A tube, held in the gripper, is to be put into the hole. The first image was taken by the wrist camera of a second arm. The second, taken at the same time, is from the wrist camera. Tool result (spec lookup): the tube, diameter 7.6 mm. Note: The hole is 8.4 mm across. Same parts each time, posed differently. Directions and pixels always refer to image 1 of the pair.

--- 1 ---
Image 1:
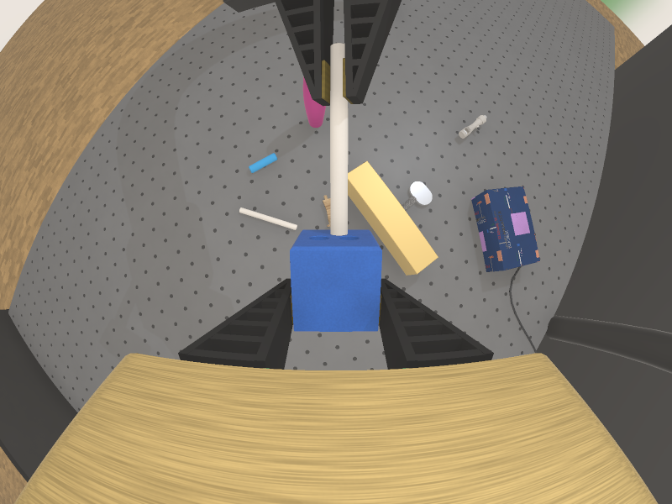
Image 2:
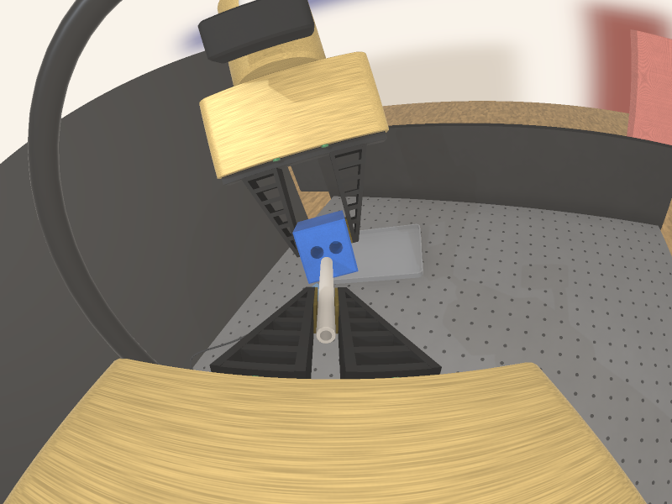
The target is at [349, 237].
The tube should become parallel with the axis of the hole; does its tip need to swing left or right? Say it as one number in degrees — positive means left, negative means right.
0

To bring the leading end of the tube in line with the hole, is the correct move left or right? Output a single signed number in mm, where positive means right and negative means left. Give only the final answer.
4.4

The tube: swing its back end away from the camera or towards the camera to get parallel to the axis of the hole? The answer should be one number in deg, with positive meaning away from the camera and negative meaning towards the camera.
0
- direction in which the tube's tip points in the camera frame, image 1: [0.00, 0.97, 0.25]

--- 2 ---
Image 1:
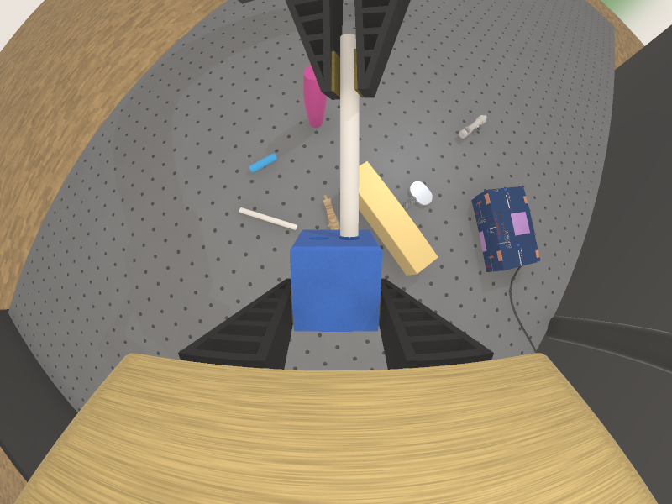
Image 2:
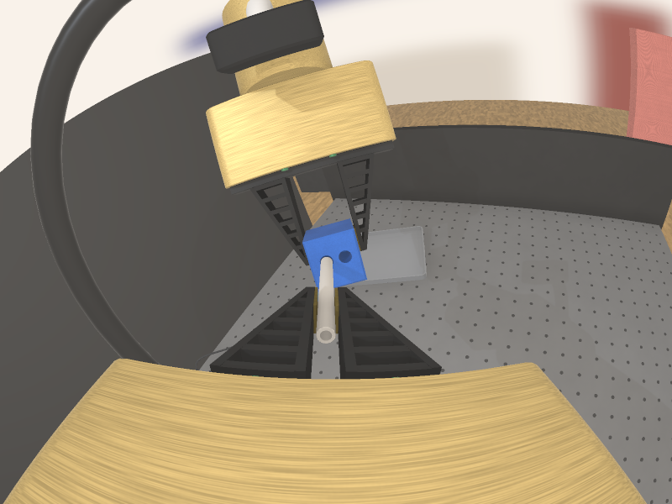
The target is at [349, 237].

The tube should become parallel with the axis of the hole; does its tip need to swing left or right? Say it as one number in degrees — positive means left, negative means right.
0

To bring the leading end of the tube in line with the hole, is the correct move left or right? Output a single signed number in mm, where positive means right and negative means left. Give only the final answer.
0.0

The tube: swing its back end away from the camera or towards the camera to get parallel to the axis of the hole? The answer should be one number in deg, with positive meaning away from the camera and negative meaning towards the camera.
0
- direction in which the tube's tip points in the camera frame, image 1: [0.00, 0.97, 0.25]

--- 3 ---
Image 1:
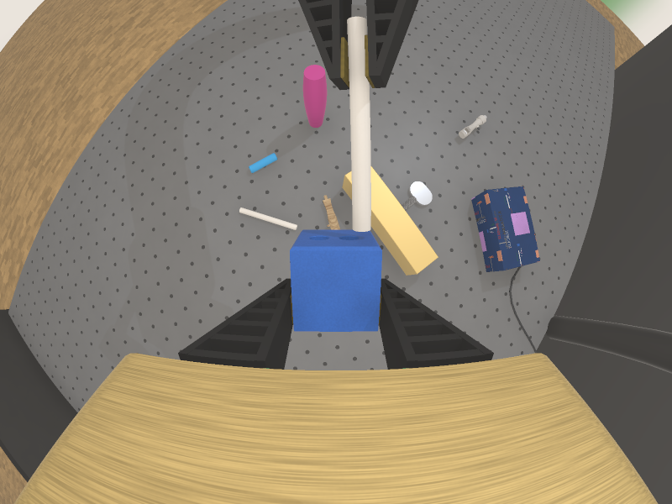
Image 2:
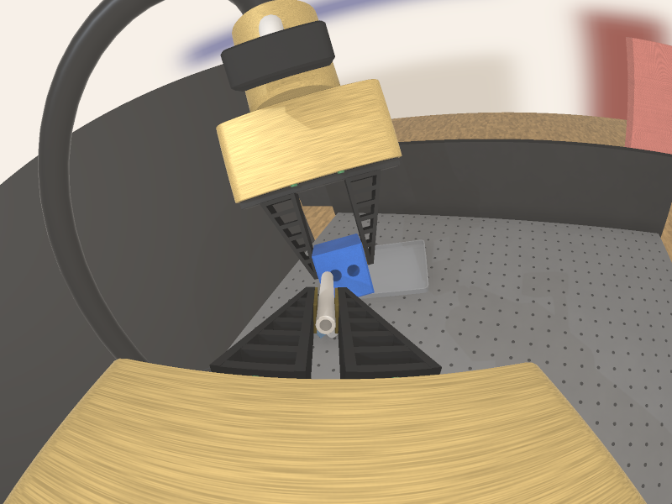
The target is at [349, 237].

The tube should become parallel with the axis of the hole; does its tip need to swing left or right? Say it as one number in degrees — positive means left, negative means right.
1

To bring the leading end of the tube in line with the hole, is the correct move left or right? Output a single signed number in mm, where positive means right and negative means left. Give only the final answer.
-5.2

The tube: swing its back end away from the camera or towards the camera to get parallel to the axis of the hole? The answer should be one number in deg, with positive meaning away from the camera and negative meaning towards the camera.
7
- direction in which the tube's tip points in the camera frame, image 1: [0.03, 0.93, 0.37]
